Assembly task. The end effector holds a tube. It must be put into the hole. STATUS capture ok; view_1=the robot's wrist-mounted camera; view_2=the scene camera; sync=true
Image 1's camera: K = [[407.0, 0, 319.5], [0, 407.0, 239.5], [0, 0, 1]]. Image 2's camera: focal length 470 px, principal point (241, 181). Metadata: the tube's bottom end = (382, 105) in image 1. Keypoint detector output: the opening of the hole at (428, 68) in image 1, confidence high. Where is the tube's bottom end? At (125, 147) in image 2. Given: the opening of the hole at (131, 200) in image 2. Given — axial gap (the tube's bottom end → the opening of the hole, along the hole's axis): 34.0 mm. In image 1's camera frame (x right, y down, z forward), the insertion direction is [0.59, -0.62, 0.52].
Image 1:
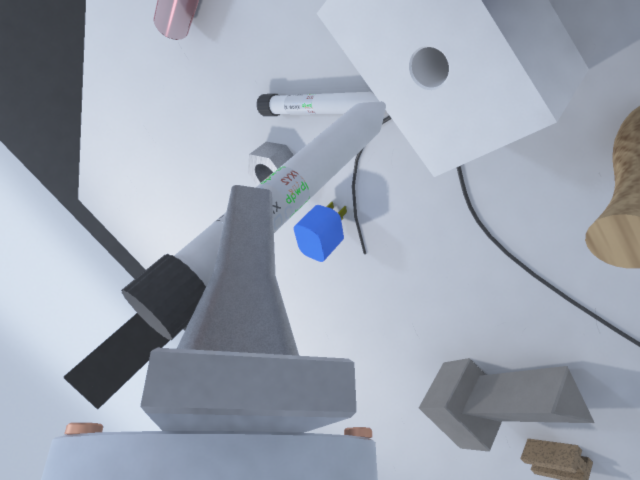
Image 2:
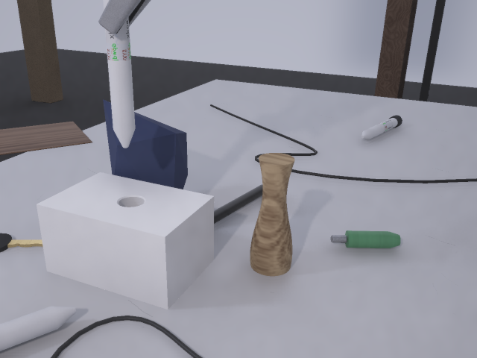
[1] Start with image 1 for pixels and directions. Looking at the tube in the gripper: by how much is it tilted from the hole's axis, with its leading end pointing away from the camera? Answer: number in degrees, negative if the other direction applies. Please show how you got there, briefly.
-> If it were straight, the tube would be seen about 40° from end-on
It's seen about 40° from end-on
Its rear end leans 40 - 40 = 0°
Answer: 0

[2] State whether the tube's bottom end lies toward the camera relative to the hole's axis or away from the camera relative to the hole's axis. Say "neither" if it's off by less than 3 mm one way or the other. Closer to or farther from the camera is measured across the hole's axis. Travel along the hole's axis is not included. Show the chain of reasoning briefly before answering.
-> Image 1: leading end at (382, 105), hole at (428, 68)
Image 2: leading end at (125, 147), hole at (131, 200)
Let g be the gap along the axis, d the offset away from image 1's camera, and s the offset downward in image 1
s ≈ -1.3 mm
In image 1 it looks 18.5 mm out along the axis: 0.54 g + 0.84 d + 0.01 s = 18.5
In image 2 it looks 31.1 mm out along the axis: 0.91 g - 0.35 d - 0.23 s = 31.1
Solving: g = 33.9 mm, d = 0.2 mm
Answer: neither

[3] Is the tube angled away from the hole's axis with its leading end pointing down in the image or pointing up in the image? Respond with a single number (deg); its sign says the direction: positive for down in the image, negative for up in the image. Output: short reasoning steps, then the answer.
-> Leading end at (382, 105)
50 mm back along its center line: (291, 186)
If it were straight, that would be at (291, 185)
The difference has a component of 0.9 px down in the image
At about 3.61 px/mm, that's 0.9 / 3.61 = 0.2 mm
Its rear end leans asin(0.2 / 50) = 0° that way
Answer: 0
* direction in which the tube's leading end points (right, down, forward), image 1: [0.59, -0.62, 0.52]
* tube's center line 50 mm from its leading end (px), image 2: (119, 58)
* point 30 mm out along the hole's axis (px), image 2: (128, 153)
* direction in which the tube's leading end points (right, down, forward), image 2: [-0.03, 0.92, 0.39]
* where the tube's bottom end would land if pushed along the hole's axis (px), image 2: (129, 200)
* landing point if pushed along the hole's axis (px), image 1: (426, 66)
